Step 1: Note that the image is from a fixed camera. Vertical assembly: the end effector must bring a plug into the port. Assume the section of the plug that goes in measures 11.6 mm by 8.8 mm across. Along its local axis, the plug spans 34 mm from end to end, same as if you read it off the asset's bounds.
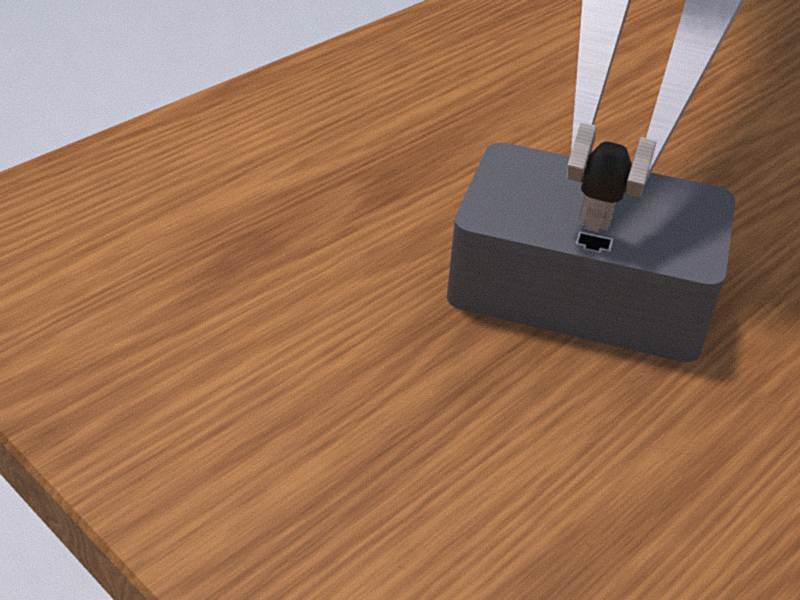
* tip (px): (594, 222)
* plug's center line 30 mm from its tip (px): (610, 158)
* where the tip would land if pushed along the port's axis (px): (591, 236)
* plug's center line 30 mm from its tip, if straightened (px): (607, 156)
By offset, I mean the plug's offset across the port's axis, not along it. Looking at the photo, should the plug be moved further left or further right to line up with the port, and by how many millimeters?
Further right, 2 mm
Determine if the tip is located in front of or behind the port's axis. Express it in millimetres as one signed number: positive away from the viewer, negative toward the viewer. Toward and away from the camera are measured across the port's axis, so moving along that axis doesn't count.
3
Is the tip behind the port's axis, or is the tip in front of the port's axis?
behind
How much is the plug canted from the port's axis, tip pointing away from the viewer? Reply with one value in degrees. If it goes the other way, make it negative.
2
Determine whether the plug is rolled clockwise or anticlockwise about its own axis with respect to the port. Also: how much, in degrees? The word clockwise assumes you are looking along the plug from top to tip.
clockwise, 1 deg
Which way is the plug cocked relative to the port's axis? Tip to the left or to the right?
left
